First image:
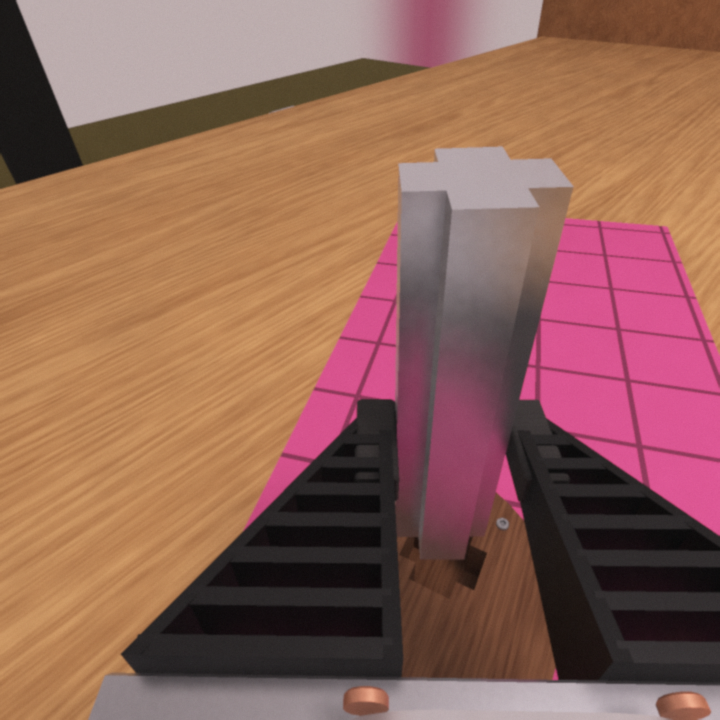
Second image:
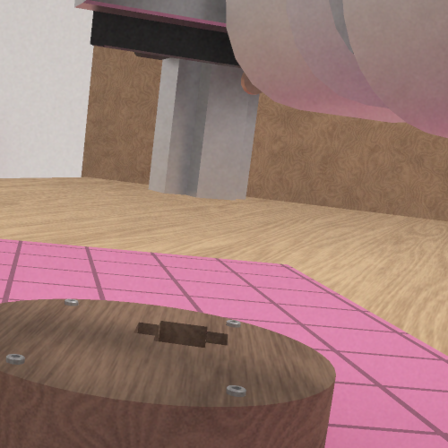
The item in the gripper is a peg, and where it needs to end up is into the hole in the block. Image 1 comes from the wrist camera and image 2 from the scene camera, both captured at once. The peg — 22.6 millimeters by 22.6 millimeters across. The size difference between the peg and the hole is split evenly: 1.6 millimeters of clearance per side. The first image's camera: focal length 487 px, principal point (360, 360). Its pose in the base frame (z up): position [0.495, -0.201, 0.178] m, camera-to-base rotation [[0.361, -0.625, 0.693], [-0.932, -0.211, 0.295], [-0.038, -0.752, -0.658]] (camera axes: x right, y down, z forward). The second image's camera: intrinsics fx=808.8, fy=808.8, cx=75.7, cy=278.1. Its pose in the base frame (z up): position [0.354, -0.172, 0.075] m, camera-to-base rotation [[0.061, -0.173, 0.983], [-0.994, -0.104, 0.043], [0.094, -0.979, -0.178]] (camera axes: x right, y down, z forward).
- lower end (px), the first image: (437, 517)
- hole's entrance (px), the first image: (443, 553)
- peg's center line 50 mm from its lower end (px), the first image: (454, 379)
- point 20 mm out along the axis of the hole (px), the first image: (448, 521)
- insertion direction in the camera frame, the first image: [0.04, 0.75, 0.66]
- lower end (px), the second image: (196, 194)
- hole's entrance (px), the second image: (181, 333)
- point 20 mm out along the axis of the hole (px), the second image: (190, 263)
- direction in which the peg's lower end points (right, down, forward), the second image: [-0.09, 0.98, 0.18]
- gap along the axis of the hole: 40 mm
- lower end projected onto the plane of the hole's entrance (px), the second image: (178, 343)
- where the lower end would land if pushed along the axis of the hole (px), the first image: (429, 585)
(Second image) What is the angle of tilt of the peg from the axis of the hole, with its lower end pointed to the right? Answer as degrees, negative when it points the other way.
0
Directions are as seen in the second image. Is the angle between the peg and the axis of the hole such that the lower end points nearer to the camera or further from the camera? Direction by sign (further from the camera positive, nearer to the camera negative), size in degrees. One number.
0
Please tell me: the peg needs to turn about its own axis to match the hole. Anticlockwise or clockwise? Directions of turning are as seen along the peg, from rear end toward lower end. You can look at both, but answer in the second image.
clockwise
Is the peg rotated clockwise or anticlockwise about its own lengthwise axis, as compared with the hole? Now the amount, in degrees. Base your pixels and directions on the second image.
anticlockwise, 27°
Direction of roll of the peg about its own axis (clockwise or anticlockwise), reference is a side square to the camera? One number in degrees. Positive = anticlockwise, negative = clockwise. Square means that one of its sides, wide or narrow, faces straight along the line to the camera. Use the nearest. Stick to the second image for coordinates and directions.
25
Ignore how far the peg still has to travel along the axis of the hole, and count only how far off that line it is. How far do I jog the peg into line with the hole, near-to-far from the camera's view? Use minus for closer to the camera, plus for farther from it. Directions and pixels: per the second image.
+12 mm
